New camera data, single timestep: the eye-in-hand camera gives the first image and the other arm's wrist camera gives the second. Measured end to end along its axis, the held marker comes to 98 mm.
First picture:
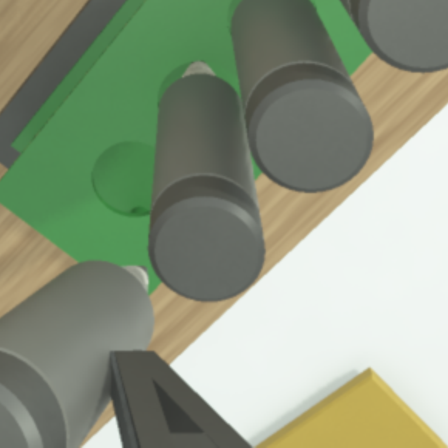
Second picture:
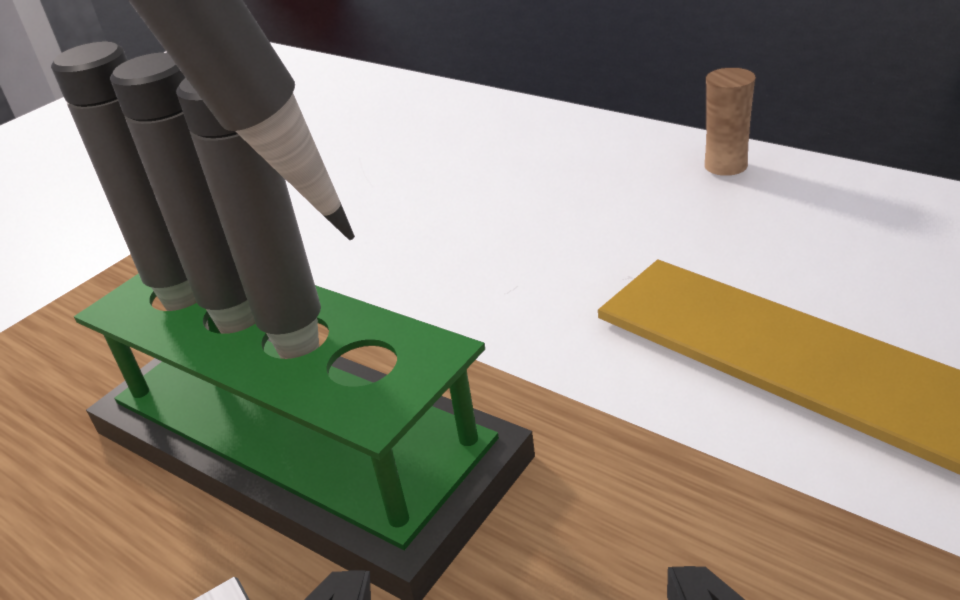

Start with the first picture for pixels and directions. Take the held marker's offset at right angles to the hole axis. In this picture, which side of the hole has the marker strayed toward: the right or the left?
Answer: It has strayed toward the right.
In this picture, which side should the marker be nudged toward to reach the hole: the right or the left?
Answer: It should be nudged toward the left.
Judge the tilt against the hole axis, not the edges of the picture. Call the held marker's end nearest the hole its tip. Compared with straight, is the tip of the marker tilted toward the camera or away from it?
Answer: The tip is tilted 16° away from the camera.
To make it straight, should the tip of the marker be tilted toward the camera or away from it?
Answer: The tip should be tilted 16° toward the camera.
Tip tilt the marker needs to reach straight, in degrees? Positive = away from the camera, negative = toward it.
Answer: -16°
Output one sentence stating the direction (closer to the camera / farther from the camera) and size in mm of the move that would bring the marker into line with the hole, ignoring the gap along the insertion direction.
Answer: Move it 3.7 mm closer to the camera.
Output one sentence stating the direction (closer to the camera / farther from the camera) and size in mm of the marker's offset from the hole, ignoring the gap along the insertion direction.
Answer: The marker is 3.7 mm farther from the camera.
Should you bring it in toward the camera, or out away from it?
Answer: In toward the camera
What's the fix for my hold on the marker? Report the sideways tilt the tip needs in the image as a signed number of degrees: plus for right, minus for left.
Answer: -9°
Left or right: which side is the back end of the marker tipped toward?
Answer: Left
